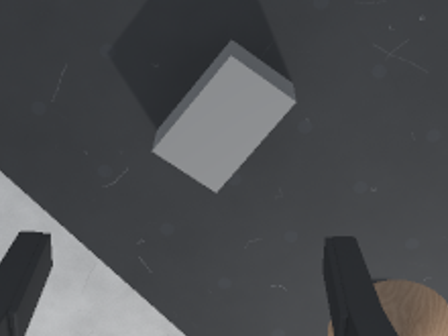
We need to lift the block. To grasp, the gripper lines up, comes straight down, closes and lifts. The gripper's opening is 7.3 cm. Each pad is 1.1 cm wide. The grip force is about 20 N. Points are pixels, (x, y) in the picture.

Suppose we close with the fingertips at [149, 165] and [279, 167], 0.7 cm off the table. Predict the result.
It slips out as the fingers close.
